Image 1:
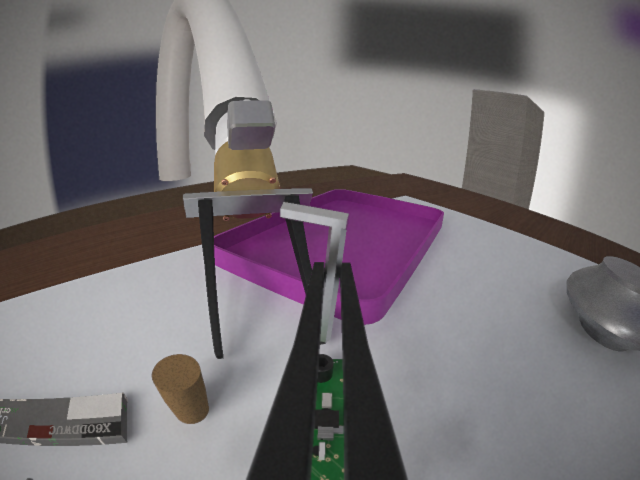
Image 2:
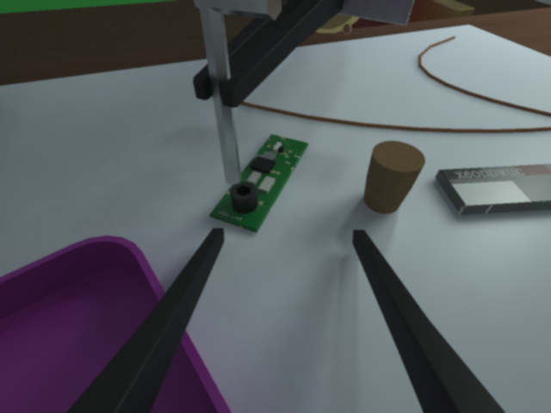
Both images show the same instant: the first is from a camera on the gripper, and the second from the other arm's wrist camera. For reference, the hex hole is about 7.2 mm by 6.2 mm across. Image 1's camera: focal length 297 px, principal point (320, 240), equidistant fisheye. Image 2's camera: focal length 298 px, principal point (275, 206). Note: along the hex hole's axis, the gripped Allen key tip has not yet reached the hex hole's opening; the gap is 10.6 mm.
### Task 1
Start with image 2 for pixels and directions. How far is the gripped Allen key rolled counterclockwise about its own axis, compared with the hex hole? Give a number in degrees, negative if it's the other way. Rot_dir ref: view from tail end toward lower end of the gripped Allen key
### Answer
-13
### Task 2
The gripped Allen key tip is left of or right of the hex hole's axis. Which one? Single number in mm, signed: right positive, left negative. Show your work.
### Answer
Lower end at (233, 180), hex hole at (243, 190)
Gap along the axis ≈ 10.6 mm
Pushed straight in, it lands at (236, 199)
Its miss has a component of 8.5 px left
Scale that way ≈ 2.3 px/mm
Offset = 8.5 / 2.3 = 3.7 mm
Answer: -3.7
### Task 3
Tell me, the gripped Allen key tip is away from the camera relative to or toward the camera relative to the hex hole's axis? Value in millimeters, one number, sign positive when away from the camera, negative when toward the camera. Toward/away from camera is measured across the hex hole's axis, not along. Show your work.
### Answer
Image 2: lower end at (233, 180), hex hole at (243, 190)
Image 1: lower end at (323, 338), hex hole at (321, 361)
Let g be the gap along the axis, d the offset away from image 2's camera, and s the offset to the right in image 2
s ≈ -3.7 mm
In image 2 it looks 4.3 mm out along the axis: 0.72 g + 0.69 d + 0.01 s = 4.3
In image 1 it looks 11.6 mm out along the axis: 0.68 g - 0.62 d - 0.39 s = 11.6
Solving: g = 10.6 mm, d = -4.8 mm
Answer: -4.8
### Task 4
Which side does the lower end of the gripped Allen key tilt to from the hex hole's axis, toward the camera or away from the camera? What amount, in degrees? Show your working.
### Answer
If it were straight, the gripped Allen key would be seen about 48° from end-on
It's seen about 54° from end-on
Its tail end leans 54 - 48 = 6° away from the camera, so its lower end points toward the camera
Answer: Toward, 6°
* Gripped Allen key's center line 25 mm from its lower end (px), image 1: (328, 298)
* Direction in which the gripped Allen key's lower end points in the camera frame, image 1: [-0.08, 0.88, 0.47]
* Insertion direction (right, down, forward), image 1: [-0.04, 0.92, 0.40]
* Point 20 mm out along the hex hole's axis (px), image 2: (239, 154)
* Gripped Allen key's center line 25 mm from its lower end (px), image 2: (226, 123)
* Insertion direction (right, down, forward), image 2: [0.00, 0.68, 0.73]
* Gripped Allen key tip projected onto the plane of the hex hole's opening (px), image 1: (322, 353)
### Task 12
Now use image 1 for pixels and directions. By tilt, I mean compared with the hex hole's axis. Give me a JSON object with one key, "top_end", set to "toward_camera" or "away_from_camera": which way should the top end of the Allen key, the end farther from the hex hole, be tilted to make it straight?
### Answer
{"top_end": "away_from_camera"}
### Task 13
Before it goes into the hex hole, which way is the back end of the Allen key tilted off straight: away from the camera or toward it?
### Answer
The back end is tilted 5° toward the camera.
